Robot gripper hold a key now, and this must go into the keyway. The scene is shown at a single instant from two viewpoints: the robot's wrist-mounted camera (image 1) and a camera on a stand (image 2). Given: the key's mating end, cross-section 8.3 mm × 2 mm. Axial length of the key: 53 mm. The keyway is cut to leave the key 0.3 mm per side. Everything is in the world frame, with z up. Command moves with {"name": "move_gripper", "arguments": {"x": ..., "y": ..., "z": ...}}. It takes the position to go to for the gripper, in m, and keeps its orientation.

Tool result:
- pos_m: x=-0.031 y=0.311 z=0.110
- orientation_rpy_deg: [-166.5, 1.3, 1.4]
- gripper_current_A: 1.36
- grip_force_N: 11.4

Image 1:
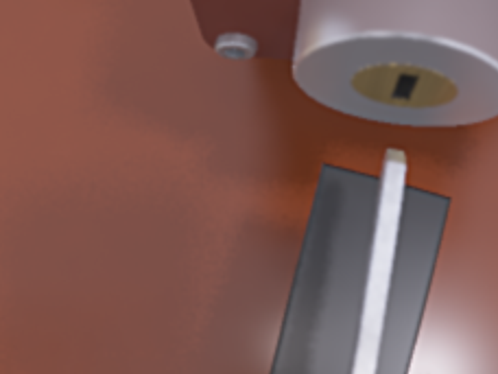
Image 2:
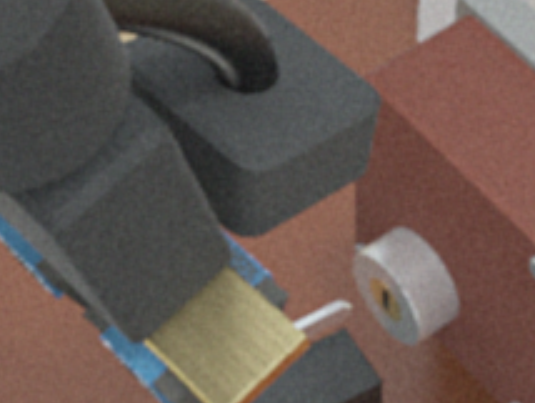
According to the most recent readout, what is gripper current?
1.36 A
